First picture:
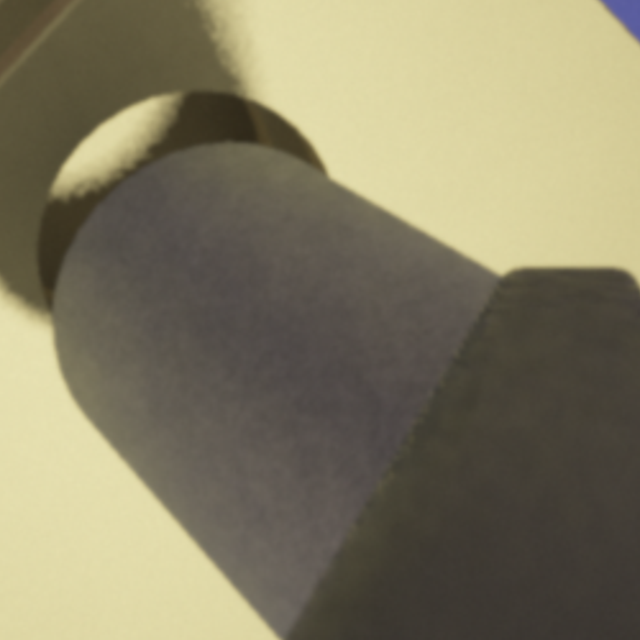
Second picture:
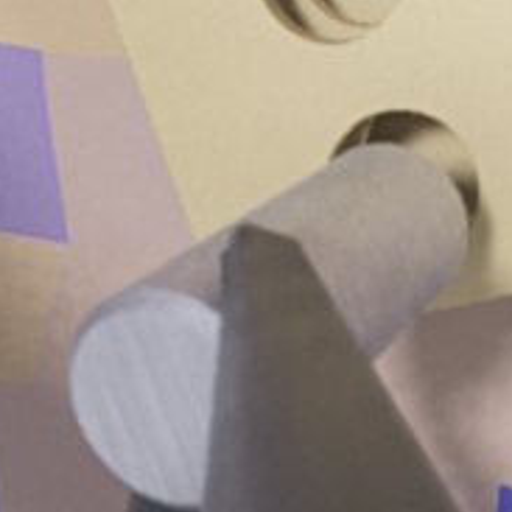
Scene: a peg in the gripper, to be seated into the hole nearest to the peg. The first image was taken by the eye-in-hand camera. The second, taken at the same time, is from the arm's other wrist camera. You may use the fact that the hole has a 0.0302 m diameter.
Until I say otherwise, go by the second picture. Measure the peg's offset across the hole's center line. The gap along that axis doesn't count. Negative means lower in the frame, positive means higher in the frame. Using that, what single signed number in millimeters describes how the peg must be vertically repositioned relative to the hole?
+1 mm
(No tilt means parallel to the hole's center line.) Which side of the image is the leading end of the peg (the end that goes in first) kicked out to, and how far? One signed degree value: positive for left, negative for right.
-4°
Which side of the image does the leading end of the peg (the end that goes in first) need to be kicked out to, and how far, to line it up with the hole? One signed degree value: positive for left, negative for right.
4°
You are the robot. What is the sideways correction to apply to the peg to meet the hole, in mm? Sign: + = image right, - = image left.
-3 mm
